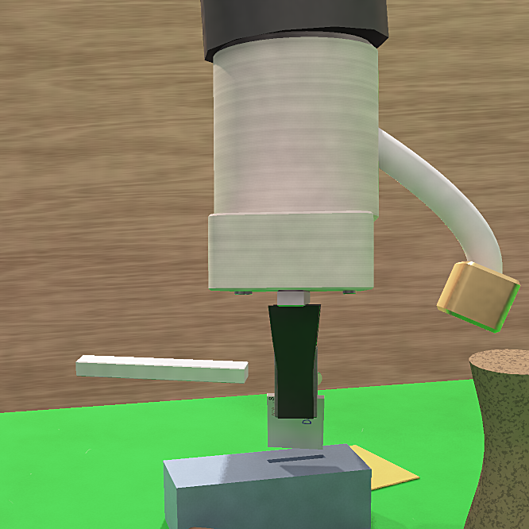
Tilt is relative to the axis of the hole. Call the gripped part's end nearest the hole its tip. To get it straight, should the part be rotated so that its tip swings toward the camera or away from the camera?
Toward the camera
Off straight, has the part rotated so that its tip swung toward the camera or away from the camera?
Away from the camera
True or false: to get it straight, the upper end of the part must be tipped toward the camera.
False
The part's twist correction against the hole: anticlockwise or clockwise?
The twist correction is anticlockwise.
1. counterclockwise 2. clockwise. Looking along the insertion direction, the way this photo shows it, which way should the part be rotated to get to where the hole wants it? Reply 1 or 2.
1
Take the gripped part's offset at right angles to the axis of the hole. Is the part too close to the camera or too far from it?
Too close
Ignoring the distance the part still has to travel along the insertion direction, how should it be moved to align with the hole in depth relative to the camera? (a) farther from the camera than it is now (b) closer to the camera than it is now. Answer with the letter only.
a
